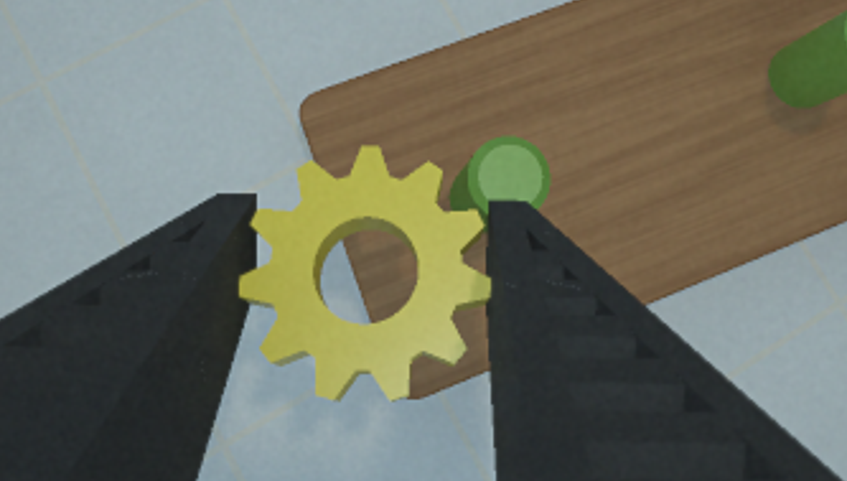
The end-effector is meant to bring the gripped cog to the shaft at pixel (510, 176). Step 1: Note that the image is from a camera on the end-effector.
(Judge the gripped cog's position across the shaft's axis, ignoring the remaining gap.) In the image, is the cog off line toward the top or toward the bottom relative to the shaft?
Toward the bottom
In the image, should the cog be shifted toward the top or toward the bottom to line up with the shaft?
Toward the top
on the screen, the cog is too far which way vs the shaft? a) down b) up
a
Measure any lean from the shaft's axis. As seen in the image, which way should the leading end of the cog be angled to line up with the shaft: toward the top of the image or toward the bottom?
top
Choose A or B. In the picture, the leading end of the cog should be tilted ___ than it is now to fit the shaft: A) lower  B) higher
B
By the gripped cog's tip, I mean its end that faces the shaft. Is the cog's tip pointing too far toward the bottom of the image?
Yes
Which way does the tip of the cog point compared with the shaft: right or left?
Right
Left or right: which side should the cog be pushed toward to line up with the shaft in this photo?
right
